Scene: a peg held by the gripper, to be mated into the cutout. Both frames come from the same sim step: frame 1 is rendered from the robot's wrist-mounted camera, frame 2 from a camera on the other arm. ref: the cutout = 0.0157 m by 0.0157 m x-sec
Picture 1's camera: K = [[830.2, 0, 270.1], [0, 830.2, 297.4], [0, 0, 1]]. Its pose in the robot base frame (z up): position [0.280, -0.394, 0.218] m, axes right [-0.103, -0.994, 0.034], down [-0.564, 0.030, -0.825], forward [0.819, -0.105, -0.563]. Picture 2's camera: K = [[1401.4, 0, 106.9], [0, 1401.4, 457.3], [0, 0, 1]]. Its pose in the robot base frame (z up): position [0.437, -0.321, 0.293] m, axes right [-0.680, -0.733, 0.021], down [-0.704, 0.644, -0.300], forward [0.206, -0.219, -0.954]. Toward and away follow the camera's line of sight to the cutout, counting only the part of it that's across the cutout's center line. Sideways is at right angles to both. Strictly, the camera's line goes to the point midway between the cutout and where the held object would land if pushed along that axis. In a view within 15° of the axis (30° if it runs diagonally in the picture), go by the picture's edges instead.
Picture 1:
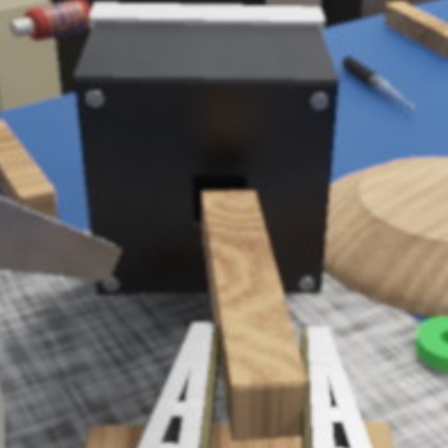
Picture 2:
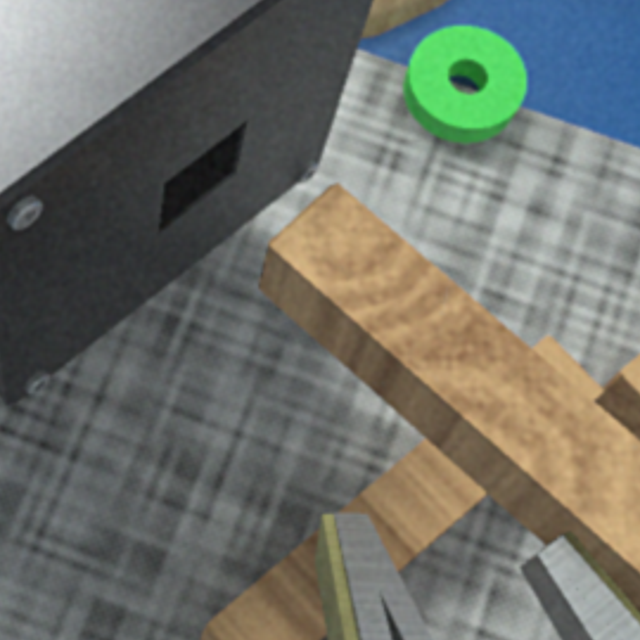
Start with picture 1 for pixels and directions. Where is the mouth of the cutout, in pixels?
(219, 200)

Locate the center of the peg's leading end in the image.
(228, 213)

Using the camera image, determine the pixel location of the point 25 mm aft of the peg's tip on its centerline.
(237, 259)

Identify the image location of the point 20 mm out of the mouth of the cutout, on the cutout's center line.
(220, 234)

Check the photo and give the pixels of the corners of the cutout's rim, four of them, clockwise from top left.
(192, 176), (246, 177), (245, 223), (193, 223)

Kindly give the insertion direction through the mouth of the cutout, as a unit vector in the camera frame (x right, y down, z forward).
[-0.06, -0.56, 0.82]

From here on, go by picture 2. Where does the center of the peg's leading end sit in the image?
(293, 234)

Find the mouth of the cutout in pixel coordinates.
(201, 178)

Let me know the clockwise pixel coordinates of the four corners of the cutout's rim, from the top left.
(166, 182), (245, 122), (234, 174), (160, 231)

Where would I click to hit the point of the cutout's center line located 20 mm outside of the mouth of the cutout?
(289, 270)

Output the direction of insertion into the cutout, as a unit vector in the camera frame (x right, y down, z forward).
[-0.65, -0.73, 0.22]

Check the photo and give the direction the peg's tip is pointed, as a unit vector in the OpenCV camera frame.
[-0.70, -0.68, 0.22]

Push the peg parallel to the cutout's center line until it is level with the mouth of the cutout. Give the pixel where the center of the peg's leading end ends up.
(215, 153)

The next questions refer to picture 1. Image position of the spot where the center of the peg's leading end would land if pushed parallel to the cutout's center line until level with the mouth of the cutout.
(227, 185)

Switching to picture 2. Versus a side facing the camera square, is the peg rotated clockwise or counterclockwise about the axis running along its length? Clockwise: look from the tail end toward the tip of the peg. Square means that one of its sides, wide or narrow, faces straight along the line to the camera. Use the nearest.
Clockwise

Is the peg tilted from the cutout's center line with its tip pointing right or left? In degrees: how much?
4° left

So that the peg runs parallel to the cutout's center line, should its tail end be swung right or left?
Left

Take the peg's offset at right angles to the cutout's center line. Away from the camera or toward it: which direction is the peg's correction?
Away from the camera.

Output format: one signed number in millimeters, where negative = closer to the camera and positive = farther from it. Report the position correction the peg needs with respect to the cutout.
3.7

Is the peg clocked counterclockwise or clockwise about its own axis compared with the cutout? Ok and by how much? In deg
0°

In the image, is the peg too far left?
No
